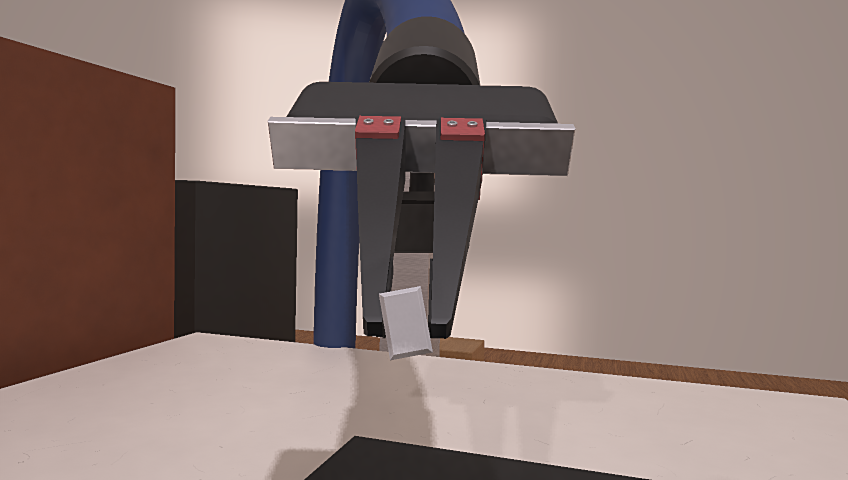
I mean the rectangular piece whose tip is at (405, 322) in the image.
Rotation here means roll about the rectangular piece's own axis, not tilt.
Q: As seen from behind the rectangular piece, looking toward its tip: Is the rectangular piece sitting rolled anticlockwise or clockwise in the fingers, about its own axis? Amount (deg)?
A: clockwise, 12°
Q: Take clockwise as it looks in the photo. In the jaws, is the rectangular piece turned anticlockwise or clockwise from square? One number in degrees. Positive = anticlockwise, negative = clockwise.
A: 12
